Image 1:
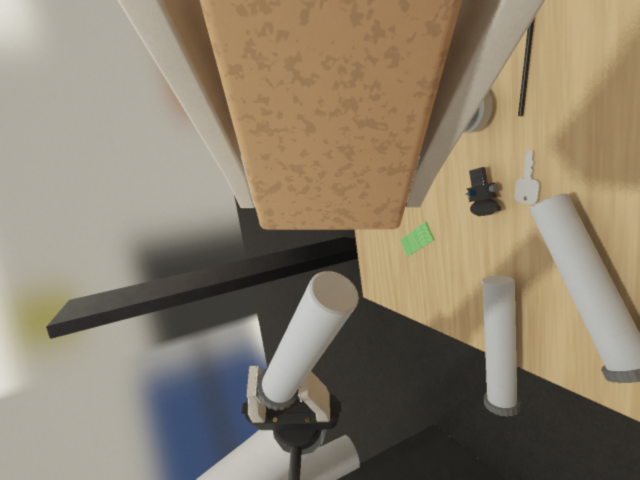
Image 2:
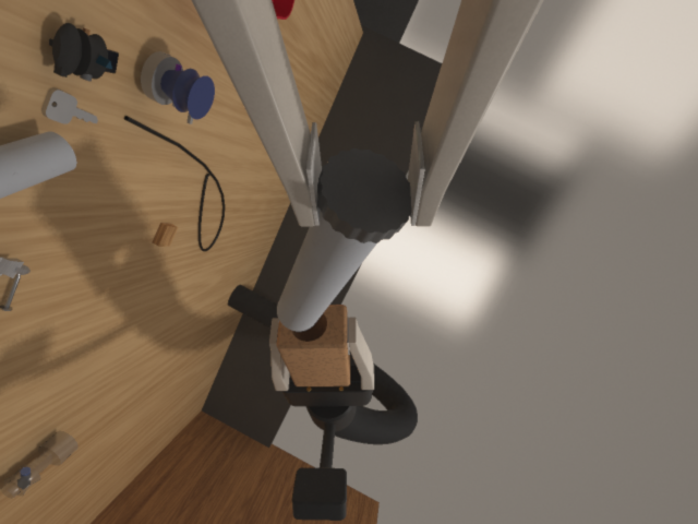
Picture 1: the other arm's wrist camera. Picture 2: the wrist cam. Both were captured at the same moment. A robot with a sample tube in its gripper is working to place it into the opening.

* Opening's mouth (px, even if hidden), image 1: x=336, y=195

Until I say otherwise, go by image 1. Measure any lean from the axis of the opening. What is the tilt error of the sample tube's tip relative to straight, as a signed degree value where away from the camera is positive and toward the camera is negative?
+10°

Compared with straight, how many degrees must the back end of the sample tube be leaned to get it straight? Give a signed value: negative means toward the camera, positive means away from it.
+10°
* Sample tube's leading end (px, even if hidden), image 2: x=297, y=311
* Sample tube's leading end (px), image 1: x=334, y=290
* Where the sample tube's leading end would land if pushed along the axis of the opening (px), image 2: x=307, y=344

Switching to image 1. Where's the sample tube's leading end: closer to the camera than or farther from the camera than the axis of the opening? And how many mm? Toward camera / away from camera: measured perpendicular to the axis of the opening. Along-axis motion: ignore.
17.1 mm closer
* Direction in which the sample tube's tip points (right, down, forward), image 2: [-0.29, 0.39, 0.87]

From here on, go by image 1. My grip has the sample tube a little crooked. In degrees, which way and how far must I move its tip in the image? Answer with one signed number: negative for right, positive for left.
19°

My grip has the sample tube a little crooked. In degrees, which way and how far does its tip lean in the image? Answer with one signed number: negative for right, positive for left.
-19°
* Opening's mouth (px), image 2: x=308, y=324
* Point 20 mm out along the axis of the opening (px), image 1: x=336, y=224
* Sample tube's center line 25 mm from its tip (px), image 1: x=320, y=315
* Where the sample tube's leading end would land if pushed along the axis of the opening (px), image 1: x=336, y=227
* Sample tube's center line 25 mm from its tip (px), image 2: x=305, y=298
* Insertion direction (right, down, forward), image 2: [0.03, 0.55, 0.84]
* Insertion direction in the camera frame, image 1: [-0.02, -0.55, -0.84]
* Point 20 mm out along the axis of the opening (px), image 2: x=305, y=312

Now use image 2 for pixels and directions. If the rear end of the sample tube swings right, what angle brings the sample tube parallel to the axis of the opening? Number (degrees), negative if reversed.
-15

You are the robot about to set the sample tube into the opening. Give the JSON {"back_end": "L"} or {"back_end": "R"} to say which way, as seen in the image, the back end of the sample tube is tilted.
{"back_end": "R"}

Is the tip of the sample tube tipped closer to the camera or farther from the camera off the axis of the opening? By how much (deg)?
15° farther

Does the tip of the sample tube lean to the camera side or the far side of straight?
It leans to the far side, by 15°.
